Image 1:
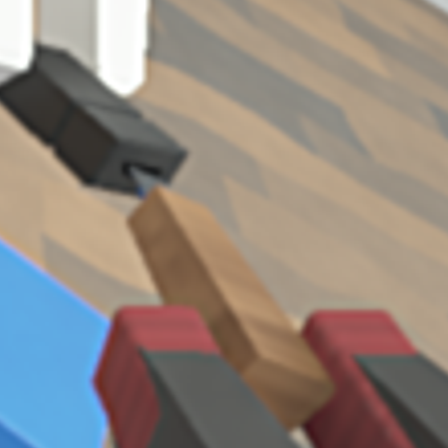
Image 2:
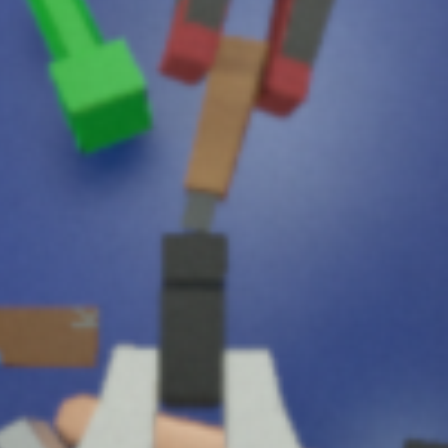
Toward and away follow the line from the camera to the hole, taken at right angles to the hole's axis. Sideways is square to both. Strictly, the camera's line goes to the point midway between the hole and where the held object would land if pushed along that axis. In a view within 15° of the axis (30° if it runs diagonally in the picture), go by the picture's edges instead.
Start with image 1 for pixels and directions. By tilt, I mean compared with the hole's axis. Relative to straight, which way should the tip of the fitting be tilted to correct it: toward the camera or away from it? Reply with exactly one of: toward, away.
toward
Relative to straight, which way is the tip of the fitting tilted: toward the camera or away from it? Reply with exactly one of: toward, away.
away
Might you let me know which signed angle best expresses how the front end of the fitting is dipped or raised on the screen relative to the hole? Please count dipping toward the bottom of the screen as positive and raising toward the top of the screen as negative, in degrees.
-10°
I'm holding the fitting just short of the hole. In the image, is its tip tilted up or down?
Up
